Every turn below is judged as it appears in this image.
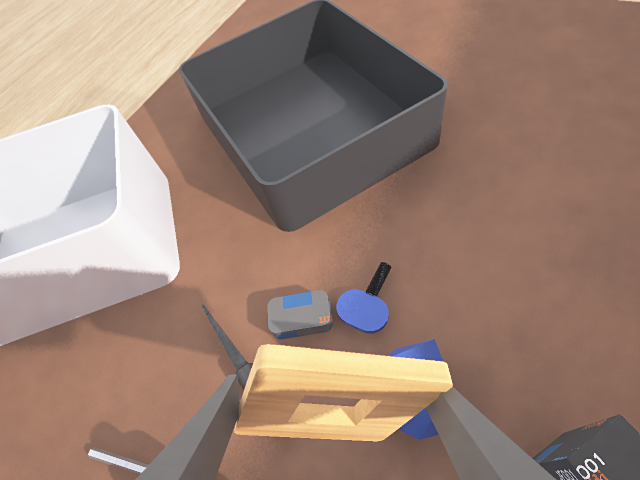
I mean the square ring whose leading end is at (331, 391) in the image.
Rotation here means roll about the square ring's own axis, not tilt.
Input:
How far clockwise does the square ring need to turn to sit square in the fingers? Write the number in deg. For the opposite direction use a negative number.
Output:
-18
